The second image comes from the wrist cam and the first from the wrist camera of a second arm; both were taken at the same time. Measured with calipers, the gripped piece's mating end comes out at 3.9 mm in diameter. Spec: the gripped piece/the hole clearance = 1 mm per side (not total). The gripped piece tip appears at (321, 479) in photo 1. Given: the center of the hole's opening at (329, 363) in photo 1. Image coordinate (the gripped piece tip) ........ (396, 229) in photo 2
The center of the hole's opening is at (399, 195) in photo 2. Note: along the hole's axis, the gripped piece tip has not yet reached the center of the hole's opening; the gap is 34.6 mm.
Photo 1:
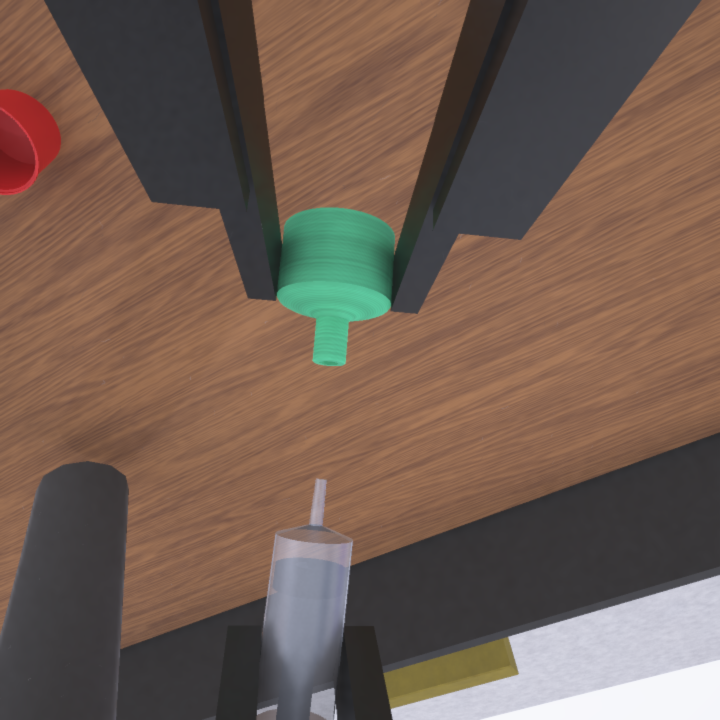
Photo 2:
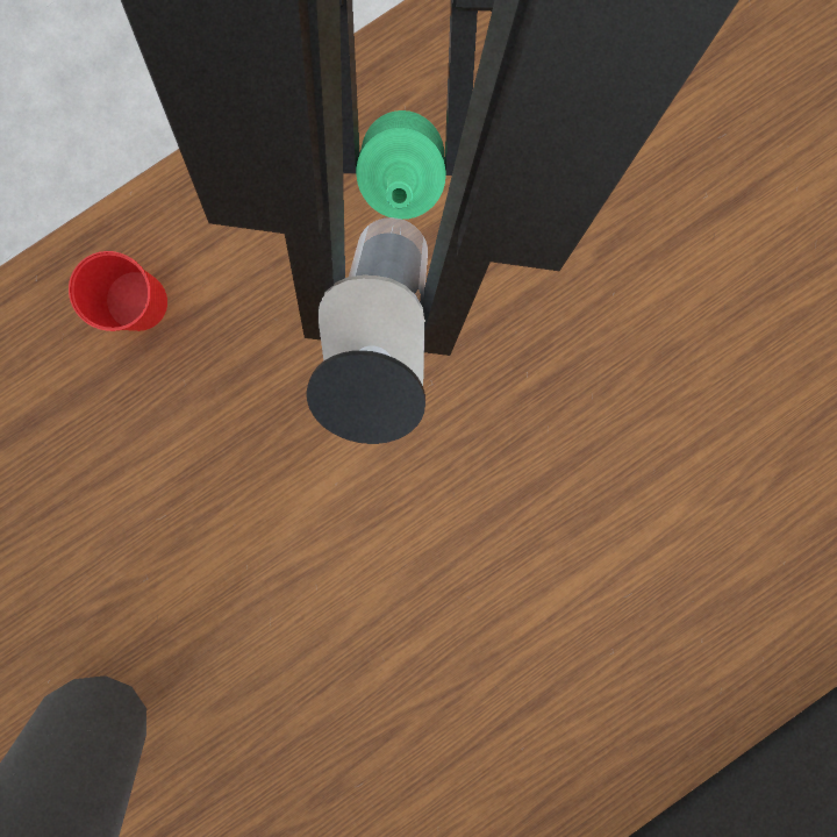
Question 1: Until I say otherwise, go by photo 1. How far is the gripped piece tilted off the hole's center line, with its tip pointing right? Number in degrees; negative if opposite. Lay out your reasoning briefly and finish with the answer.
Tip at (321, 479)
50 mm back along its center line: (298, 670)
If it were straight, that would be at (305, 671)
The difference has a component of 6.9 px left
At about 3.76 px/mm, that's 6.9 / 3.76 = 1.8 mm
Its back end leans asin(1.8 / 50) = 2° that way, so its tip points right
Answer: +2

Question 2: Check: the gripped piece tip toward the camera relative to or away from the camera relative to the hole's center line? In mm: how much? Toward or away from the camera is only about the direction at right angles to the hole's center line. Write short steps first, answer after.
Photo 1: tip at (321, 479), hole at (329, 363)
Photo 2: tip at (396, 229), hole at (399, 195)
Let g be the gap along the axis, d the offset away from photo 1's camera, and s the offset to the right in photo 1
s ≈ 0.6 mm
In photo 1 it looks 33.5 mm out along the axis: 0.98 g + 0.19 d = 33.5
In photo 2 it looks 10.2 mm out along the axis: 0.38 g + 0.92 d - 0.1 s = 10.2
Solving: g = 34.8 mm, d = -3.2 mm
Answer: 3.2 mm toward
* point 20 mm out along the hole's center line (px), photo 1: (323, 428)
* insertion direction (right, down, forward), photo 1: [0.07, -0.98, 0.20]
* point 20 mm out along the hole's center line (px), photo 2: (396, 218)
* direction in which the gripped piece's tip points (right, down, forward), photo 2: [0.05, -0.69, 0.72]
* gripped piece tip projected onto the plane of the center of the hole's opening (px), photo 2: (400, 187)
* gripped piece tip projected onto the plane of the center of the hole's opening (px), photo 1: (331, 361)
